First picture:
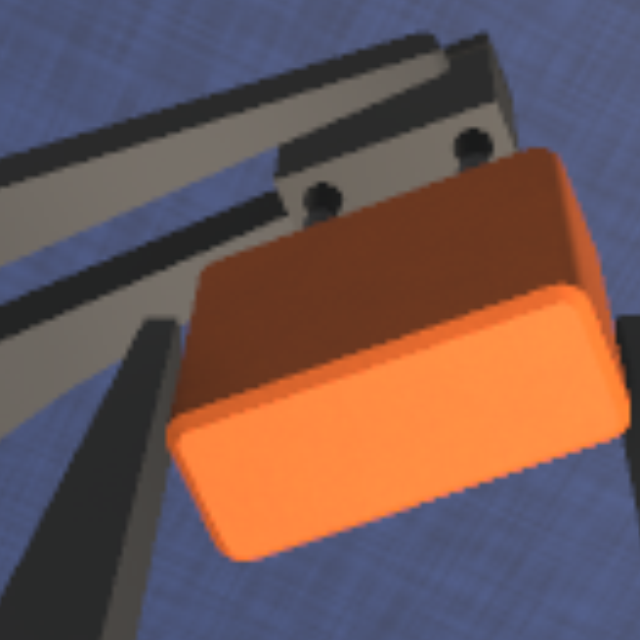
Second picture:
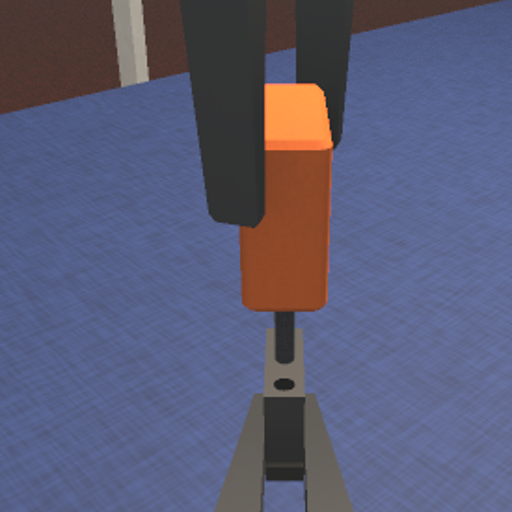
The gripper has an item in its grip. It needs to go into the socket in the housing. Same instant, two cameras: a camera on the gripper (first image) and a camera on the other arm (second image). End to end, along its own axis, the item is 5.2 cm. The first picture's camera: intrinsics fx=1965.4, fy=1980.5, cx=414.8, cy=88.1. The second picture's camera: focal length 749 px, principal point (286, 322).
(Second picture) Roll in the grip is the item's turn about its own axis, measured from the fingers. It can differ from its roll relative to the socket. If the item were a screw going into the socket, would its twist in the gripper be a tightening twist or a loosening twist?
It would be a loosening twist of 21 degrees.
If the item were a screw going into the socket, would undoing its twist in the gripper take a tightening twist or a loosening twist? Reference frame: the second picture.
It would take a tightening twist of 21 degrees.
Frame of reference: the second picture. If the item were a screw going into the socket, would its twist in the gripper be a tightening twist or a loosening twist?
It would be a loosening twist of 21 degrees.
